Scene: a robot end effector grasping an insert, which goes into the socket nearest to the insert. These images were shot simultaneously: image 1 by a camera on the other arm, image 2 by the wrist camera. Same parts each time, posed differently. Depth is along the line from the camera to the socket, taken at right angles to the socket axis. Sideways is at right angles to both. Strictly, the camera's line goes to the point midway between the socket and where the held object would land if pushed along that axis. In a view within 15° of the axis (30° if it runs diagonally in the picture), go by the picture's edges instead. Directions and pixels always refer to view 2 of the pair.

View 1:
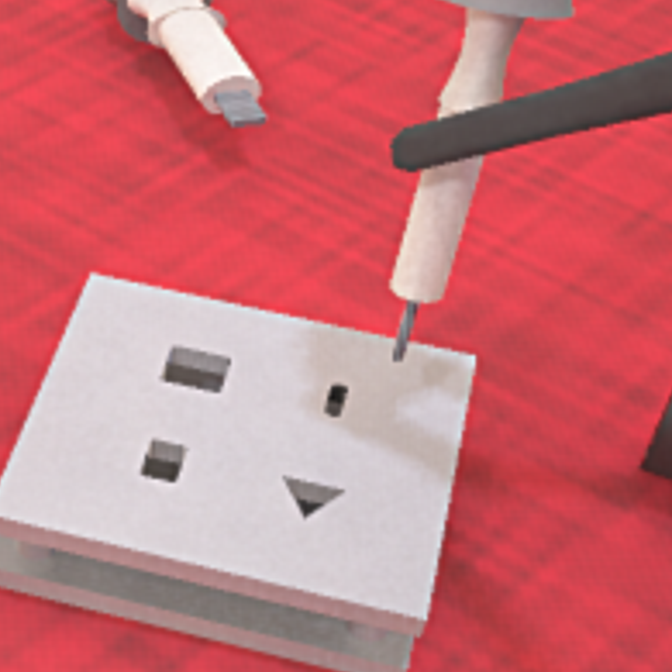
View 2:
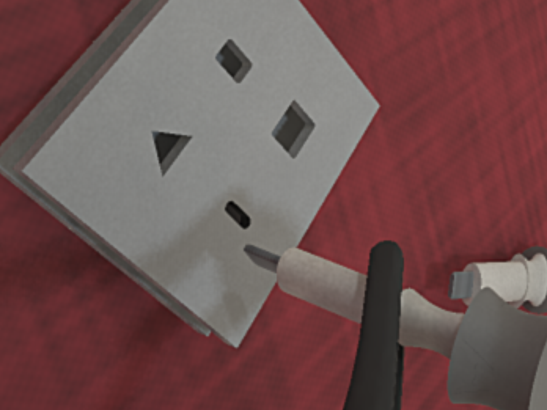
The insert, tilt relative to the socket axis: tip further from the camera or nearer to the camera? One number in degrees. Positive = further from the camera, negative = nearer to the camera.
-16.2
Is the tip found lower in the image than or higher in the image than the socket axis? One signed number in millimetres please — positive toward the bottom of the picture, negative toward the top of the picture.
+5.3
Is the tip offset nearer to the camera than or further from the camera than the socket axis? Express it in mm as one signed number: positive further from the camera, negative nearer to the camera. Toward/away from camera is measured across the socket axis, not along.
-1.9
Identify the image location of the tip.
[250, 253]
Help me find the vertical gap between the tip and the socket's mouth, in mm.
8.2

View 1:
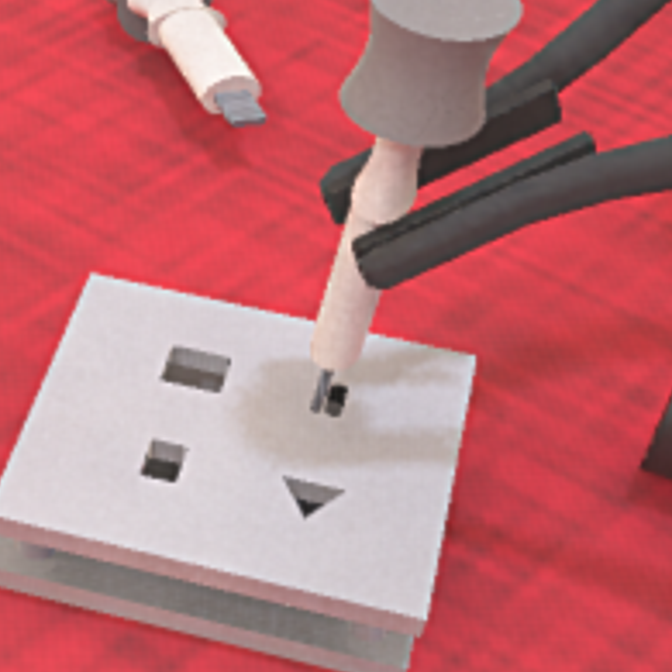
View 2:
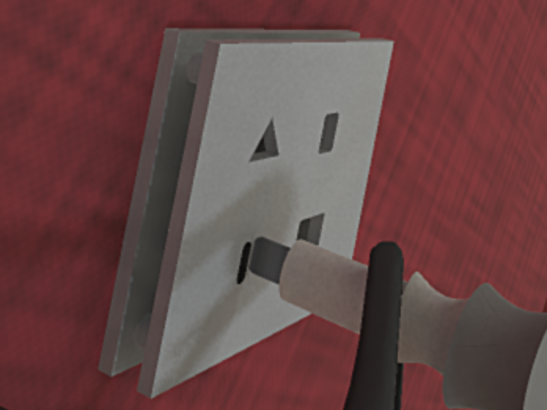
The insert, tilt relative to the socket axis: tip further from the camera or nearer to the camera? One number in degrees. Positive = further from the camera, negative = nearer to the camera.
+1.4
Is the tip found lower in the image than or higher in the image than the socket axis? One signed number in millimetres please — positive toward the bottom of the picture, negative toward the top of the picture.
-1.9
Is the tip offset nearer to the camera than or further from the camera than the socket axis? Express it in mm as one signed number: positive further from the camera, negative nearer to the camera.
+1.3
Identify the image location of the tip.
[254, 253]
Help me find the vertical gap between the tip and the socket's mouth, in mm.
0.2

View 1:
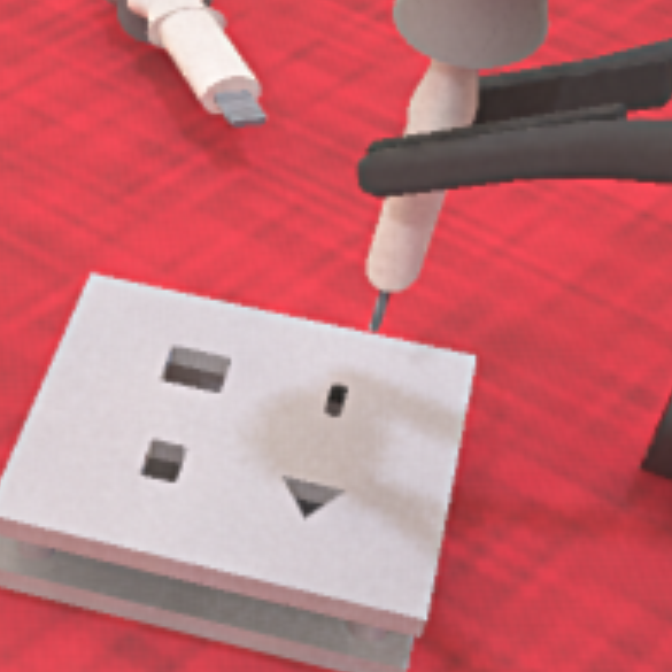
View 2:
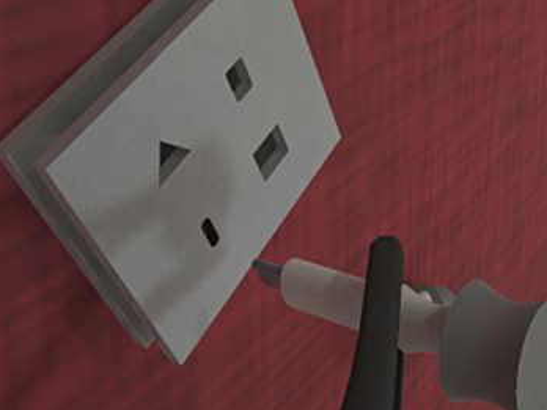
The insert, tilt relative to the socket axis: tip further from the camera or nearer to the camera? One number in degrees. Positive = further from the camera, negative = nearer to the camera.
+6.7
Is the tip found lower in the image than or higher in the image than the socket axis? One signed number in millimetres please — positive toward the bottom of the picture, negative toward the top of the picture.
+2.8
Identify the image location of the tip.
[258, 271]
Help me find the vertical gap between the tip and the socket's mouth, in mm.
11.3

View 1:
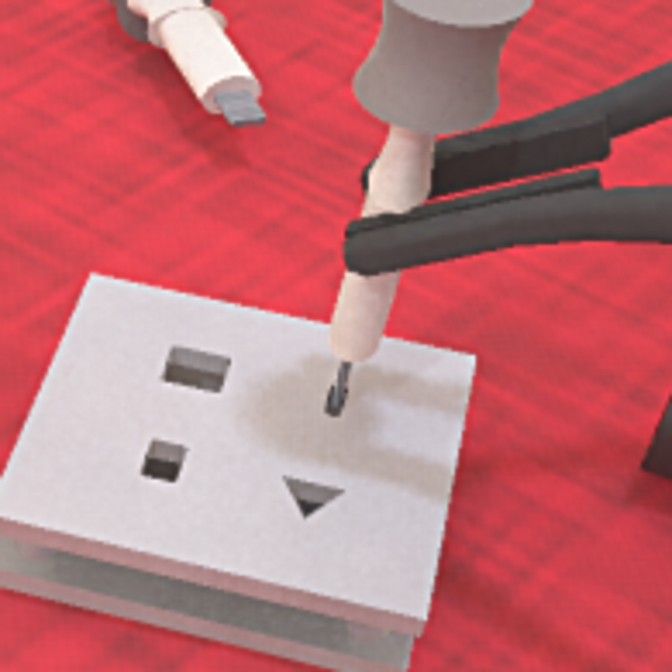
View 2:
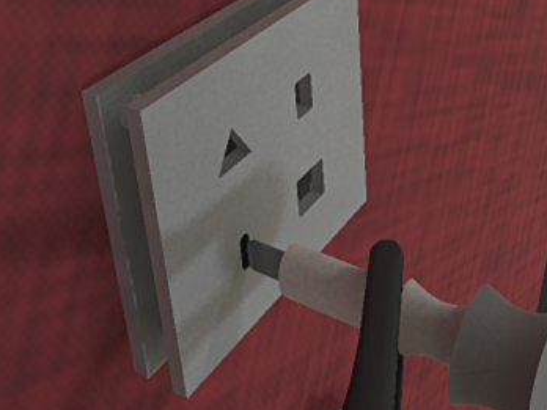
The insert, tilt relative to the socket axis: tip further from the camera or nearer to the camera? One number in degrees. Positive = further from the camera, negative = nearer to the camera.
0.0
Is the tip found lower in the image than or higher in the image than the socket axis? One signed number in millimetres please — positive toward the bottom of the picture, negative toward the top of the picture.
0.0
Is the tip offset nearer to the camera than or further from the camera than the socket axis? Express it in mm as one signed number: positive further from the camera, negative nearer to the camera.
0.0
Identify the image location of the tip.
[250, 253]
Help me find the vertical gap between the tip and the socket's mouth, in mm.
1.0

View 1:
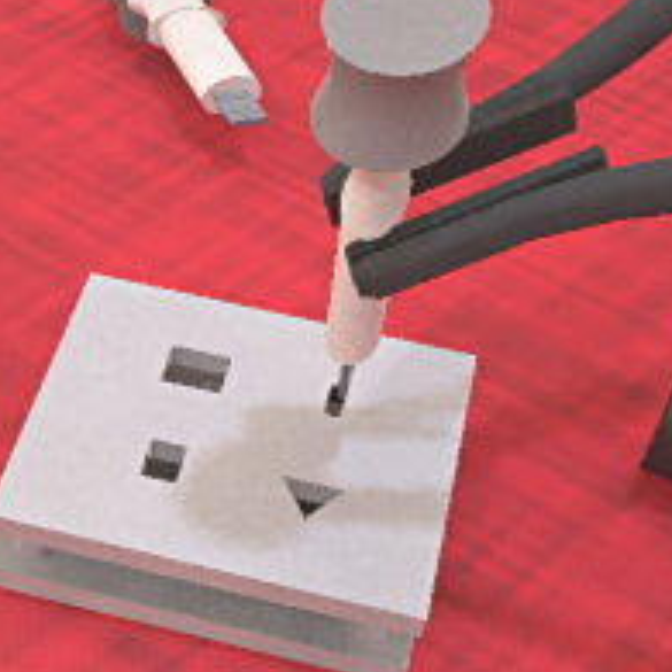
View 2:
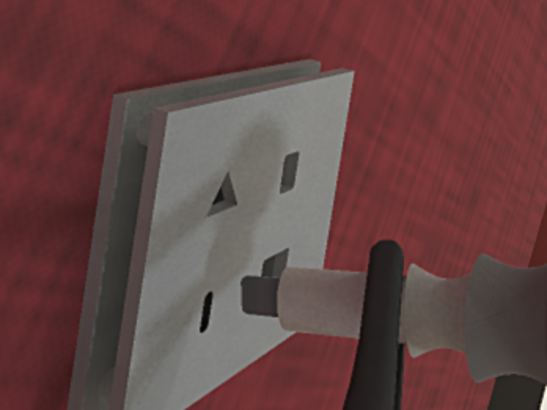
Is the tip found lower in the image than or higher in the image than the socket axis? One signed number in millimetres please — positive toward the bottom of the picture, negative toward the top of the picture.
-4.5
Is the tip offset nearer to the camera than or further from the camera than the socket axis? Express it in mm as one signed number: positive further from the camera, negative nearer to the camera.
-3.4
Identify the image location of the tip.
[243, 294]
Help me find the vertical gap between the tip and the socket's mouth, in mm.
6.9

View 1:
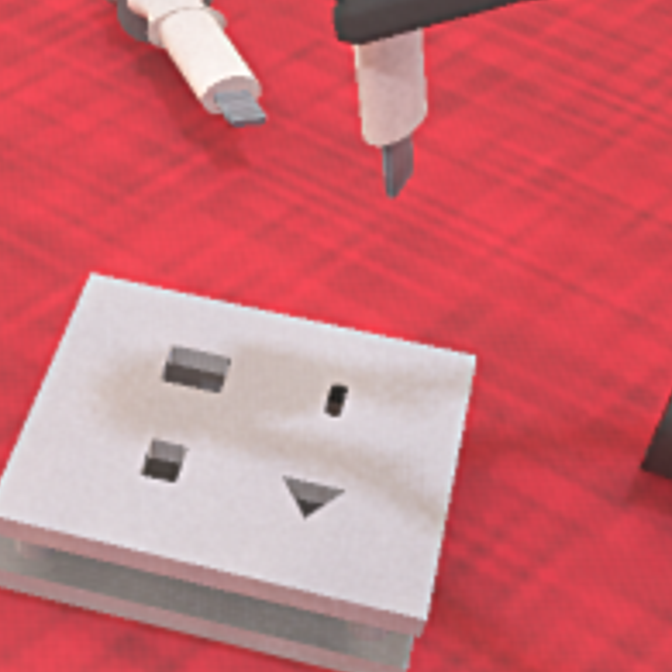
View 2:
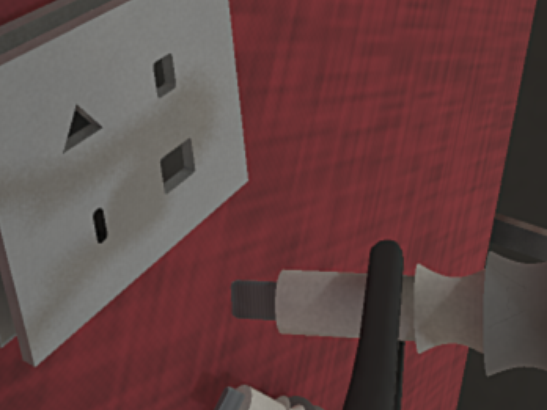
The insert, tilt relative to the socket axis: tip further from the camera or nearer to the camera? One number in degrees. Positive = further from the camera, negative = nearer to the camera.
-7.8
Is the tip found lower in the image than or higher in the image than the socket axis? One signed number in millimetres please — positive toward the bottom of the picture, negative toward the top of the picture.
+2.0
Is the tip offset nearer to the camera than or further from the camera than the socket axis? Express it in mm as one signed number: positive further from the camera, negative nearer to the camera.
+2.4
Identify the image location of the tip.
[233, 298]
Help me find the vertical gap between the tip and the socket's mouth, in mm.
28.4
